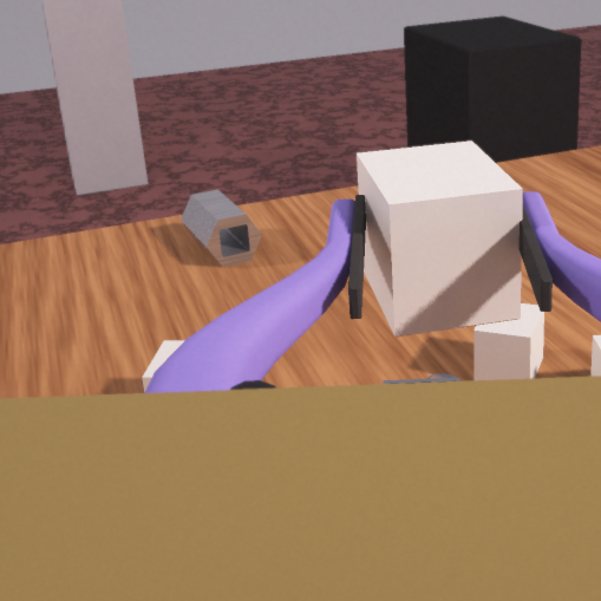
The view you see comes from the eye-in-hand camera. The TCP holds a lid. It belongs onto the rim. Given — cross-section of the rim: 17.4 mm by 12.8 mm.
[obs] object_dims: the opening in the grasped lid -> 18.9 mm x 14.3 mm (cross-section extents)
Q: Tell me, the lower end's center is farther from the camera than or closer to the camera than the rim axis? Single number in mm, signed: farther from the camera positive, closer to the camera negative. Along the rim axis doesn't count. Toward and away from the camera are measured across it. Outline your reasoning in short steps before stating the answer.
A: Lower end at (437, 294), rim at (423, 407)
Gap along the axis ≈ 18.2 mm
Pushed straight on, it lands at (439, 395)
Its miss has a component of 11.8 px farther from the camera
Scale that way ≈ 3.38 px/mm
Offset = 11.8 / 3.38 = 3.5 mm
So: +3.5
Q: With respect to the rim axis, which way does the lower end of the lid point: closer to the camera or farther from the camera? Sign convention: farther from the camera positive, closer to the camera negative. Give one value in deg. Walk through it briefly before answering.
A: If it were straight, the lid would be seen about 64° from end-on
It's seen about 63° from end-on
Its top leans 64 - 63 = 1° closer to the camera, so its lower end points farther from the camera
So: +1
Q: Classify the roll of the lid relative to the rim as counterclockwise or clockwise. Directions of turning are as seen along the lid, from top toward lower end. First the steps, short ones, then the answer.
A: Across its lower end, its midline runs from (377, 302) to (494, 286)
Matched to the rim, that would run from (376, 296) to (497, 292)
So it's rolled about 12° counterclockwise
So: counterclockwise
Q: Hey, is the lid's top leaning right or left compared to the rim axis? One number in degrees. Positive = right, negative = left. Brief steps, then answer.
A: Lower end at (437, 294)
20 mm back along its center line: (434, 172)
If it were straight, that would be at (434, 171)
The difference has a component of 0.1 px right
At about 6.82 px/mm, that's 0.1 / 6.82 = 0.0 mm
Its top leans asin(0.0 / 20) = 0° that way
So: 0
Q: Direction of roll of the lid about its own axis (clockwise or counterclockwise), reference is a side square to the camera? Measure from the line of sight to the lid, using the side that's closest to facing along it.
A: counterclockwise
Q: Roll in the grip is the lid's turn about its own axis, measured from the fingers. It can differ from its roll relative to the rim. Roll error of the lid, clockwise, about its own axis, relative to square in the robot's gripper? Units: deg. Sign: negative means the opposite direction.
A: -12
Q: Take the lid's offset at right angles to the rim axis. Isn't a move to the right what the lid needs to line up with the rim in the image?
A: No
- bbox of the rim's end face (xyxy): [383, 377, 468, 440]
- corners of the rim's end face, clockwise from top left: (383, 380), (459, 377), (468, 437), (383, 440)
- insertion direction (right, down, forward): [0.04, 0.93, 0.38]
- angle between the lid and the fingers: 89 degrees
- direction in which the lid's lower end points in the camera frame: [0.04, 0.92, 0.39]
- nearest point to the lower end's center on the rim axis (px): (420, 304)
